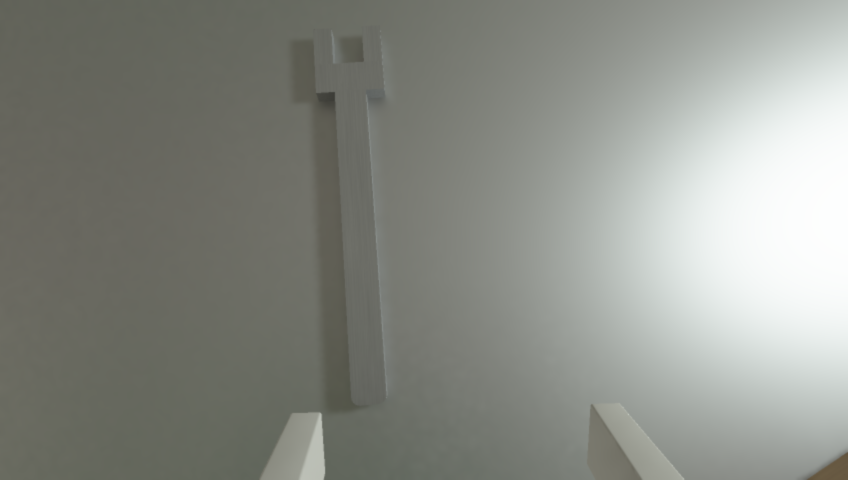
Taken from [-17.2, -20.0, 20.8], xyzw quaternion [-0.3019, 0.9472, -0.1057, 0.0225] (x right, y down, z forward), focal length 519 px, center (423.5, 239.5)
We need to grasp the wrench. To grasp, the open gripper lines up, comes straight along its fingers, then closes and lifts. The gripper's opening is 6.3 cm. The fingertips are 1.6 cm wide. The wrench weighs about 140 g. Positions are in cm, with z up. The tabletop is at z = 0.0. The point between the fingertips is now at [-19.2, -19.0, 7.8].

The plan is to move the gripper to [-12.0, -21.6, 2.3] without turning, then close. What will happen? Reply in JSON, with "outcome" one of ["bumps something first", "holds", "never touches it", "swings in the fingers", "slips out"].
{"outcome": "never touches it"}

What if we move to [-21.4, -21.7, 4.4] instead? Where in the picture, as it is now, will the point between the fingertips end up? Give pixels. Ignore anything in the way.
[555, 387]

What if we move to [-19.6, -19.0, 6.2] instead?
[463, 439]
